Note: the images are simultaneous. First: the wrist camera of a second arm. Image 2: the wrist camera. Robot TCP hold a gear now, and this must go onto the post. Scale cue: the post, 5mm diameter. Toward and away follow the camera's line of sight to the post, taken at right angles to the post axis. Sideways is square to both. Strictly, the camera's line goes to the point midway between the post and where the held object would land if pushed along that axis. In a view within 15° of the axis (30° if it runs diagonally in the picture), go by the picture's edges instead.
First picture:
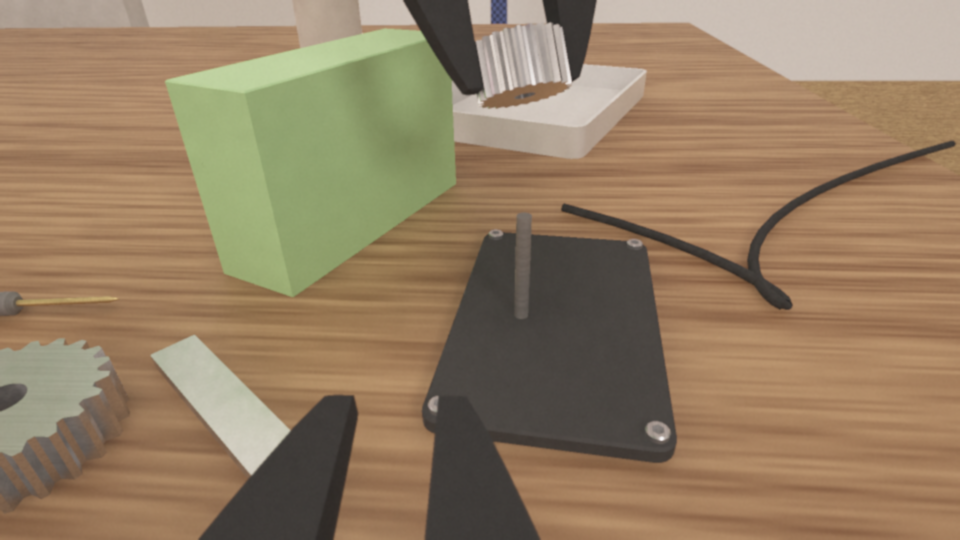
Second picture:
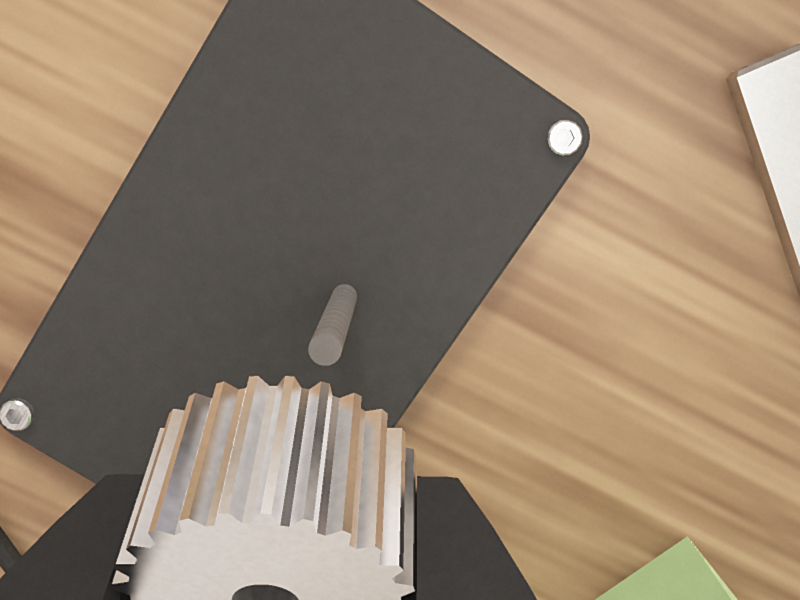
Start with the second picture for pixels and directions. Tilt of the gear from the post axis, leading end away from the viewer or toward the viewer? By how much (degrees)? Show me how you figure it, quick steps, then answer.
If it were straight, the gear would be seen about 25° from end-on
It's seen about 52° from end-on
Its tail end leans 52 - 25 = 27° away from the viewer, so its leading end points toward the viewer
So: 27 deg toward
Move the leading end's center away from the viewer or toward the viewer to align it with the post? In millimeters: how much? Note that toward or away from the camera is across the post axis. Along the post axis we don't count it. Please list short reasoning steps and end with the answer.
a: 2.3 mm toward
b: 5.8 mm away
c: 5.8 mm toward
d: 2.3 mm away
The second picture: leading end at (287, 467), post at (324, 349)
The first picture: leading end at (524, 95), post at (524, 215)
Let g be the gap along the axis, d the offset away from the second picture's camera, and s the offset to the right in the second picture
s ≈ 0.5 mm
In the second picture it looks 13.1 mm out along the axis: 0.29 g + 0.96 d - 0.01 s = 13.1
In the first picture it looks 34.9 mm out along the axis: 0.9 g + 0.43 d - 0.06 s = 34.9
Solving: g = 37.7 mm, d = 2.3 mm
So: a
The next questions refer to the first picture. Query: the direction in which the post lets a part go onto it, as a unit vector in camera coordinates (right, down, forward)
[0.02, 0.85, 0.53]
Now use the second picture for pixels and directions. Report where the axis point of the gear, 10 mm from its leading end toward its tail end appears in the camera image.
(274, 549)
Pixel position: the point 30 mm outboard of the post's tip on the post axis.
(299, 419)
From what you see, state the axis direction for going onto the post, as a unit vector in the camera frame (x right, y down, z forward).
[0.01, -0.21, 0.98]
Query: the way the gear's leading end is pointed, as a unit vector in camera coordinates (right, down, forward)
[0.02, -0.64, 0.77]
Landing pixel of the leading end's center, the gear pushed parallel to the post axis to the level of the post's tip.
(323, 365)
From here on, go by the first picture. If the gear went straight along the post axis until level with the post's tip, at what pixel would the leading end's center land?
(521, 212)
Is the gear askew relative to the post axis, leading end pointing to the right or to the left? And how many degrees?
12 deg right
